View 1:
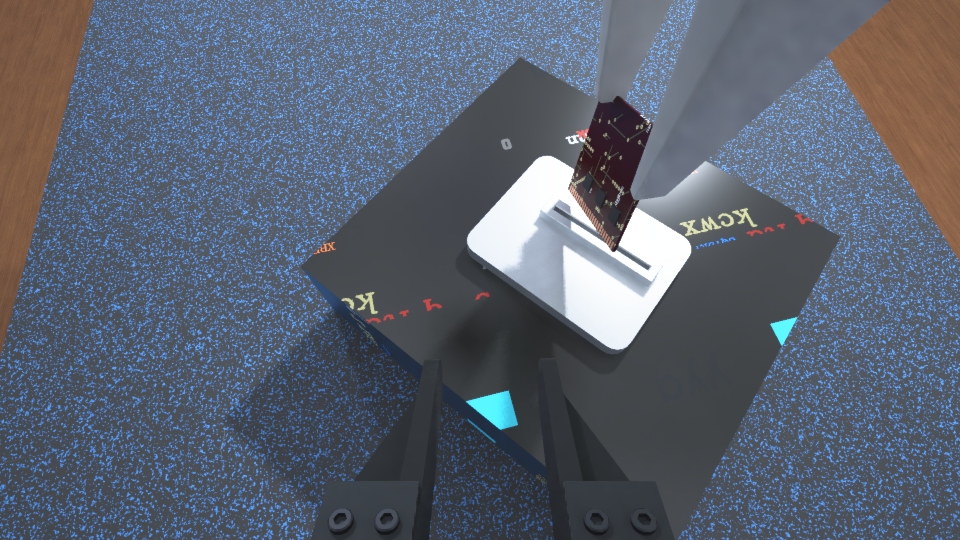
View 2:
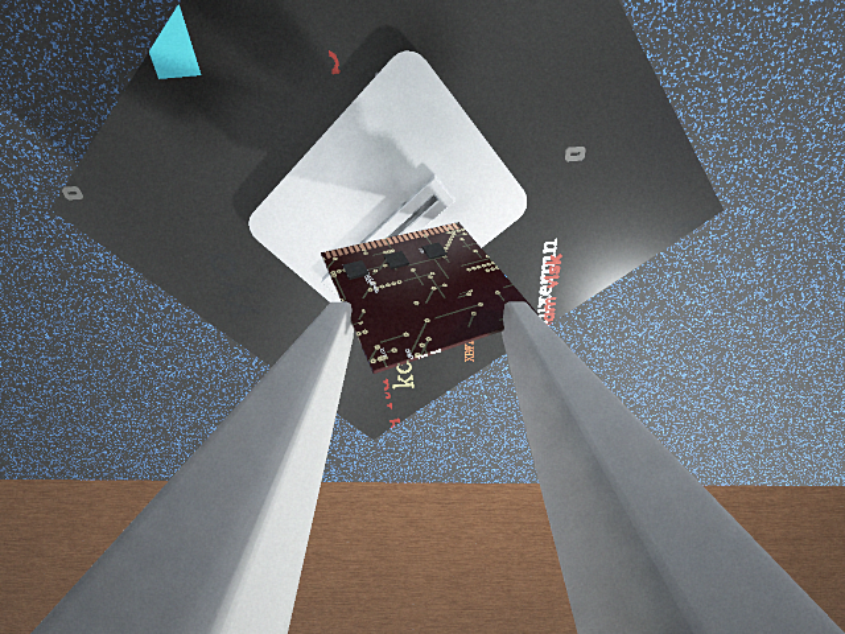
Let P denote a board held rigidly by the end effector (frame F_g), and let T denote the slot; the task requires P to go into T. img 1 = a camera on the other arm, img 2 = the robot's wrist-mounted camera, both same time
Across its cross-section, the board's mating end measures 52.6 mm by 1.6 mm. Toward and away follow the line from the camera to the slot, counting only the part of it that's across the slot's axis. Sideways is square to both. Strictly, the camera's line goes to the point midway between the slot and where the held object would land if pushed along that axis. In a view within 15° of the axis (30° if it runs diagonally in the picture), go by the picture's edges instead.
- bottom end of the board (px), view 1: (589, 218)
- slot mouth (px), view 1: (600, 236)
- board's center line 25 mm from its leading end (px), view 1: (608, 169)
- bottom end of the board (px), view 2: (393, 237)
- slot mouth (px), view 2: (384, 244)
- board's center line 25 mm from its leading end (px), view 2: (422, 282)
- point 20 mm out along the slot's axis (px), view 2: (379, 265)
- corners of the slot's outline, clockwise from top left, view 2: (336, 283), (433, 195), (437, 200), (340, 286)
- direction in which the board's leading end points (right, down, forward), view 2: [-0.42, -0.69, 0.59]
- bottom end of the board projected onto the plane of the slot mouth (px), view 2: (395, 227)
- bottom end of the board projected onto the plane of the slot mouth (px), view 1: (584, 230)

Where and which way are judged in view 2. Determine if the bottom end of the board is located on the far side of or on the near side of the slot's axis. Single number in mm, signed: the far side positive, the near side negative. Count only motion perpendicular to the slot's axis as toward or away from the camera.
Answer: -7.6

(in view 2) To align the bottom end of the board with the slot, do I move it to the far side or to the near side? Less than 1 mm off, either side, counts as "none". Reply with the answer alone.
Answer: far side

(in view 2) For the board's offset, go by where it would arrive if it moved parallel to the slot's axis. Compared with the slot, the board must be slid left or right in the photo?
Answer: Left

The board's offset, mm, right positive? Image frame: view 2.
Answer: 3.0 mm

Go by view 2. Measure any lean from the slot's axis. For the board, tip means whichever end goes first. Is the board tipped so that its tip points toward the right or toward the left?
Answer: Its tip points toward the left.

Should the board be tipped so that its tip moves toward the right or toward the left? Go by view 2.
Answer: Its tip should move toward the right.

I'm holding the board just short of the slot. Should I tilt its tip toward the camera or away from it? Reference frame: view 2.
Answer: Away from the camera.

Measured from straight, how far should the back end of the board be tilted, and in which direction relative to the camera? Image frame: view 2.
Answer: 11°, toward the camera

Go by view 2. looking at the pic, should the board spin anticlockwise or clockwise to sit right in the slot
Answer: anticlockwise

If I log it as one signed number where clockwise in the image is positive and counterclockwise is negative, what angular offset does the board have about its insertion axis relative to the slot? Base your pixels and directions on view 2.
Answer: 42°

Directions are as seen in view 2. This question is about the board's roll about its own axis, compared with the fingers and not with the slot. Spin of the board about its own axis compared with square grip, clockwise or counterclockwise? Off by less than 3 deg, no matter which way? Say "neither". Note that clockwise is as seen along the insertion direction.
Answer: clockwise

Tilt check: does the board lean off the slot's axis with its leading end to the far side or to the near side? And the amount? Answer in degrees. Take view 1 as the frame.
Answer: 30 deg to the near side
